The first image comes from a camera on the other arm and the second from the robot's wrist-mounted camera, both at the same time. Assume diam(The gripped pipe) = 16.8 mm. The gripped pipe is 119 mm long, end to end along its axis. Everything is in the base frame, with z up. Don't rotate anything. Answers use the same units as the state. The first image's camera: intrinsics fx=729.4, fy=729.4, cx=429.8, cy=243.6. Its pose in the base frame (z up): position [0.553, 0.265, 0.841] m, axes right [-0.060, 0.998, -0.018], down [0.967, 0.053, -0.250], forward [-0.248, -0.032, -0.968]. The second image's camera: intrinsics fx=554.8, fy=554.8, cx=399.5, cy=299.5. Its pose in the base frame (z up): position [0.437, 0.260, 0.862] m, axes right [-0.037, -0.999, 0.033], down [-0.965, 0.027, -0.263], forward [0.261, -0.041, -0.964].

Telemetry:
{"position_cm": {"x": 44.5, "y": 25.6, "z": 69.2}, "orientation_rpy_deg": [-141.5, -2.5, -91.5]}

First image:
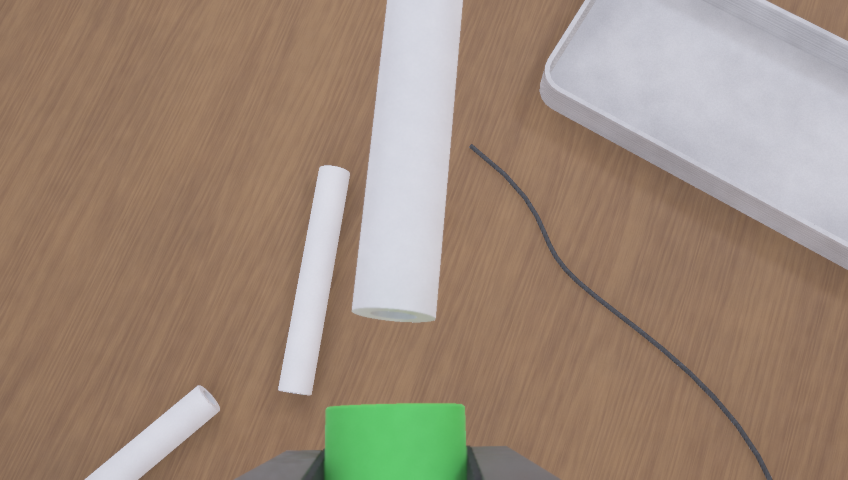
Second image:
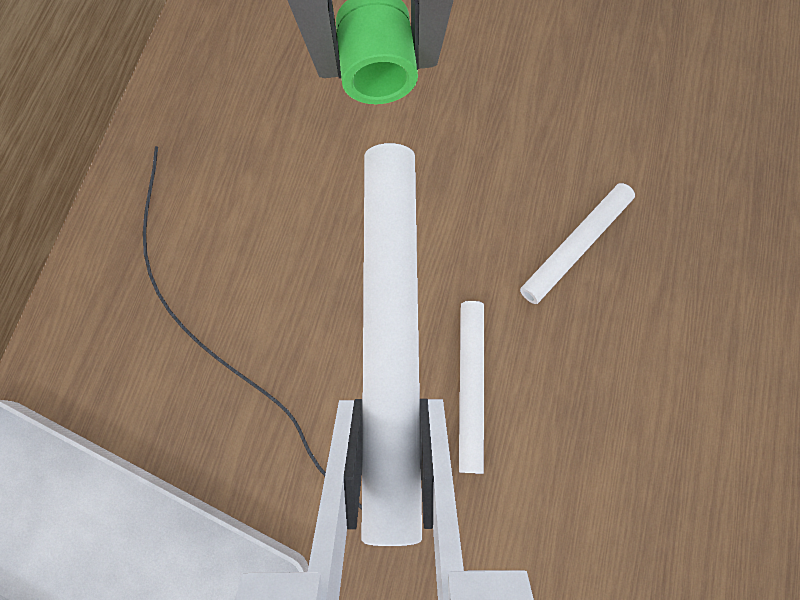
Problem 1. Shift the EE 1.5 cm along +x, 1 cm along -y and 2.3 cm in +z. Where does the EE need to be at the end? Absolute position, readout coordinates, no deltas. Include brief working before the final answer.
Now at {"x": 44.5, "y": 25.6, "z": 69.2}
Move by {"x": 1.5, "y": -1.0, "z": 2.3}
x: 44.5 + 1.5 = 46.0
y: 25.6 - 1.0 = 24.6
z: 69.2 + 2.3 = 71.5
Answer: {"x": 46.0, "y": 24.6, "z": 71.5}

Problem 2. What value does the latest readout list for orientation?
[-141.5, -2.5, -91.5]
